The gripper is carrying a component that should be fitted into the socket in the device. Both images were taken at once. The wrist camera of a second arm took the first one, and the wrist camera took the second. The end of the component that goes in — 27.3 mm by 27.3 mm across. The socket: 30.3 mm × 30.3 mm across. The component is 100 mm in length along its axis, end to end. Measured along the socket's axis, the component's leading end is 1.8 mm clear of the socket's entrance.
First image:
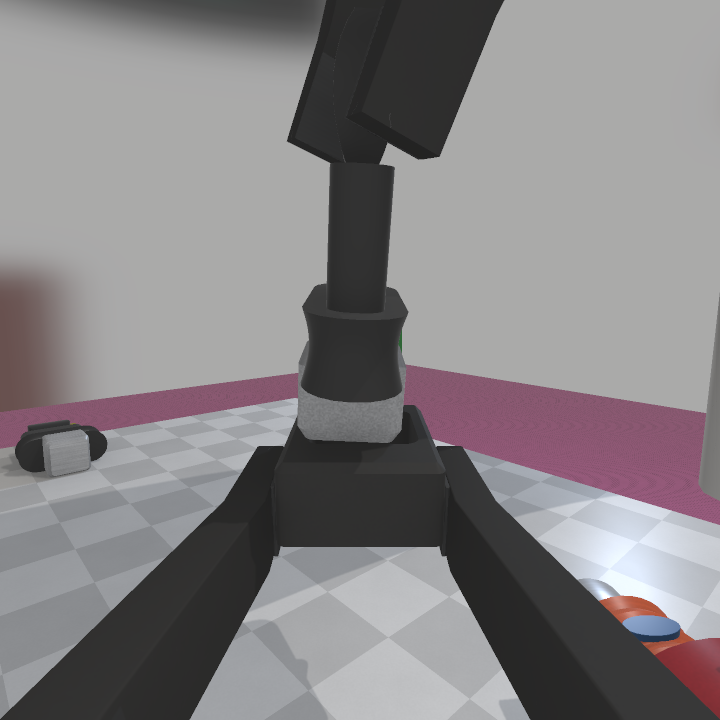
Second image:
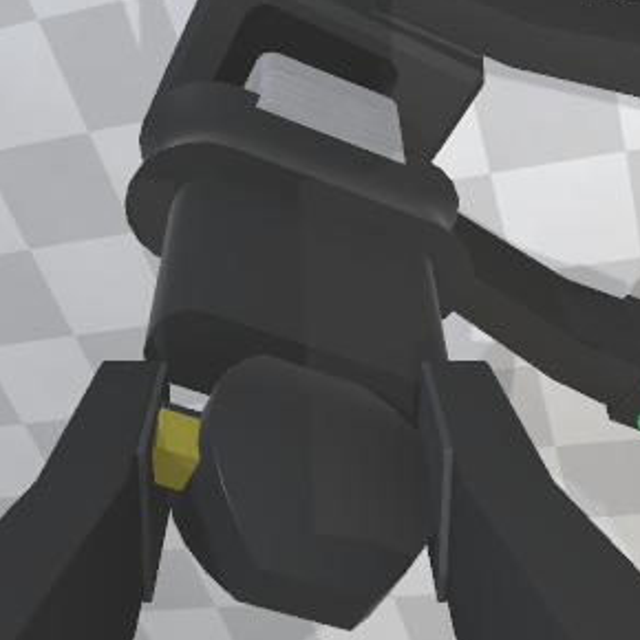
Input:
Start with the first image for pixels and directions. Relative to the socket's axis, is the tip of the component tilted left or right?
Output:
left
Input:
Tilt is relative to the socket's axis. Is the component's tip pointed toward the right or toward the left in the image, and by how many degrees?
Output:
Toward the left, 3°
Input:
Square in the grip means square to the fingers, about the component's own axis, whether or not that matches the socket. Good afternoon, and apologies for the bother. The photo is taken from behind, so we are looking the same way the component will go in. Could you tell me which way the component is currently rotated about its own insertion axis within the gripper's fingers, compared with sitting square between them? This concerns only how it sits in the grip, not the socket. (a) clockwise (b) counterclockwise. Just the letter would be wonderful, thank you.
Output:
a
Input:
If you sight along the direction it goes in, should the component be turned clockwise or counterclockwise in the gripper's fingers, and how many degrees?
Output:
Counterclockwise, 24 degrees
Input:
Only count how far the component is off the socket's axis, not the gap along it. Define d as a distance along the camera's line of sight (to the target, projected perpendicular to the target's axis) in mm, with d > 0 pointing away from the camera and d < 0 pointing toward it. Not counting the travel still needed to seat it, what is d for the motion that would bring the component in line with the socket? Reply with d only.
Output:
3
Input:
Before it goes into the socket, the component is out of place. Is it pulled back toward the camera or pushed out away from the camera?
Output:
Pulled back
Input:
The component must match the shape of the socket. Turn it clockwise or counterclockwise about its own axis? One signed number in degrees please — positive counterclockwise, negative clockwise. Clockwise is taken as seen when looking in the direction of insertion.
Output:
0
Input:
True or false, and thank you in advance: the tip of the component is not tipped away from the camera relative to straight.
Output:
False
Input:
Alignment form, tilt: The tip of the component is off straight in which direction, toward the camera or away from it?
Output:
The tip is off straight by 6° away from the camera.
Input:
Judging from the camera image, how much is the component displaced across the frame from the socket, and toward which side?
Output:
4 mm toward the left
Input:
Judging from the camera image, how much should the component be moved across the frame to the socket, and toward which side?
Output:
4 mm toward the right
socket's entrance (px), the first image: [362, 425]
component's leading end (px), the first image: [349, 423]
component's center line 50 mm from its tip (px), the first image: [358, 243]
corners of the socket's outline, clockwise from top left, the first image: [315, 410], [408, 410], [420, 444], [304, 444]
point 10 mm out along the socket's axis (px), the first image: [362, 392]
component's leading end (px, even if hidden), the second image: [301, 124]
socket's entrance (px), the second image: [295, 97]
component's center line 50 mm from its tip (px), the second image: [303, 302]
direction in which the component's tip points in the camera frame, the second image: [0.00, -0.57, 0.82]
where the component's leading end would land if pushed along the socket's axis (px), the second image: [302, 119]
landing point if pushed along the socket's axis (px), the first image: [349, 429]
